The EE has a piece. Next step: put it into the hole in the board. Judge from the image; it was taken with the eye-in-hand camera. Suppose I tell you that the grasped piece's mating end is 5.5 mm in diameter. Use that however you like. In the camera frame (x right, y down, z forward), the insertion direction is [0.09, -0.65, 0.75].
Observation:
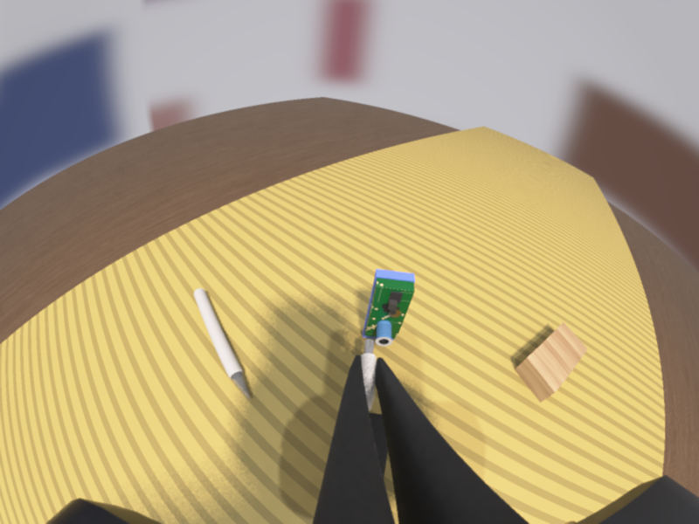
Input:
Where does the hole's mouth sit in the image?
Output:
(383,341)
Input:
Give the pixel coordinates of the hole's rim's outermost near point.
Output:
(384,338)
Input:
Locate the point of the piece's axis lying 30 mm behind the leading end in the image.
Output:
(366,389)
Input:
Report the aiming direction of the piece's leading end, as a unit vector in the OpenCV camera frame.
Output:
[0.09, -0.65, 0.75]
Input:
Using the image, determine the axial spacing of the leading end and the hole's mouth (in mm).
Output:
0.1 mm
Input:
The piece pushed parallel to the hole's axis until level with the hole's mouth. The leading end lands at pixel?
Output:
(369,340)
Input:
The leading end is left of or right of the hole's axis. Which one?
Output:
Left
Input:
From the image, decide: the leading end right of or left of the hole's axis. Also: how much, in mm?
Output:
Left, 8.2 mm
